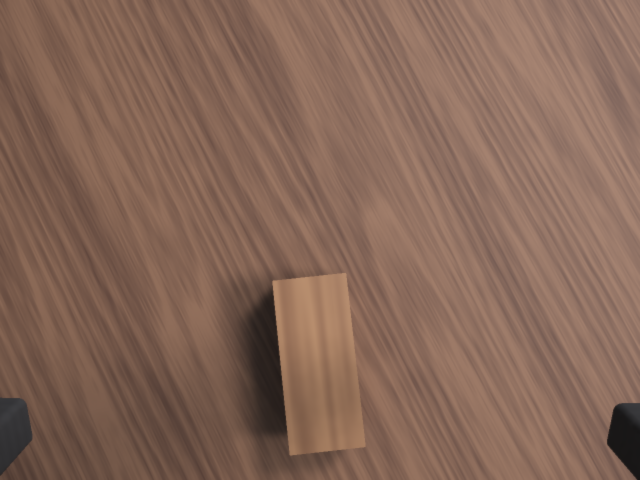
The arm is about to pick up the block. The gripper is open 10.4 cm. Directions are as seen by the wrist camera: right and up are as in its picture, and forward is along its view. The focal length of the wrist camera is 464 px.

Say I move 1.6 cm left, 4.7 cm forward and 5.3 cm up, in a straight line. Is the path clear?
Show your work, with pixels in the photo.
Path of the gripper's tip: (319, 421) to (262, 168)
Height above the table: 5.7 cm to 1.5 cm
Nothing is in the way.
Answer: Yes
